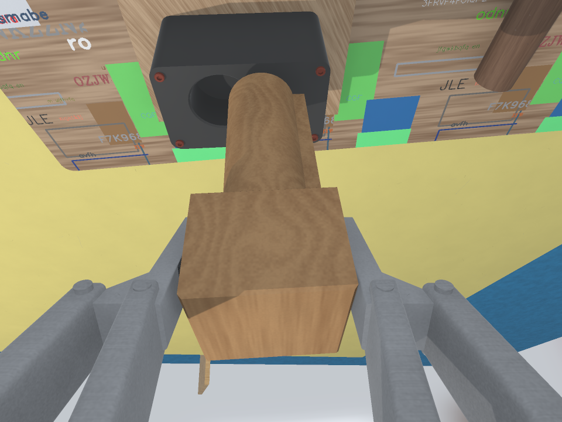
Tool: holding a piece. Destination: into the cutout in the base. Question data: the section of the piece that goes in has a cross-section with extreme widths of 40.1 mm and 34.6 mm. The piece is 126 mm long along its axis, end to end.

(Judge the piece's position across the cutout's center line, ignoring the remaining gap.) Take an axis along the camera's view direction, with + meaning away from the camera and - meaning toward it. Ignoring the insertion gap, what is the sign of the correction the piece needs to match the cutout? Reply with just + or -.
+
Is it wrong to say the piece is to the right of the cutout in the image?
No
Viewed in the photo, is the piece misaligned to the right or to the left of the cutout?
Right
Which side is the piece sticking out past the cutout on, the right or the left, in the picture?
right
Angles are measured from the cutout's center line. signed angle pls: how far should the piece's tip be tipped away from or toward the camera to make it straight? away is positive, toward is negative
-5.7°
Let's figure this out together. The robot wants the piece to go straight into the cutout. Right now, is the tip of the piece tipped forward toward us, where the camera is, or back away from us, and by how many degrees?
Back away from us, 5.7 degrees.
